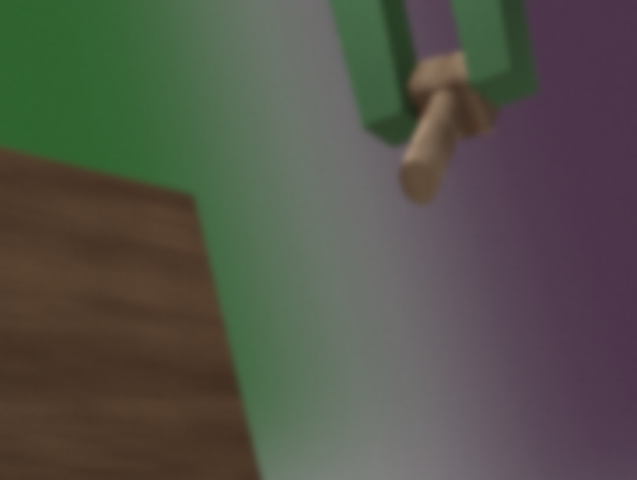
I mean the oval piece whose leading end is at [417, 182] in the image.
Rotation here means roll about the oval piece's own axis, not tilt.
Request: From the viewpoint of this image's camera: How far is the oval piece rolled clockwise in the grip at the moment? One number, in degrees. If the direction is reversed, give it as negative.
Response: 9
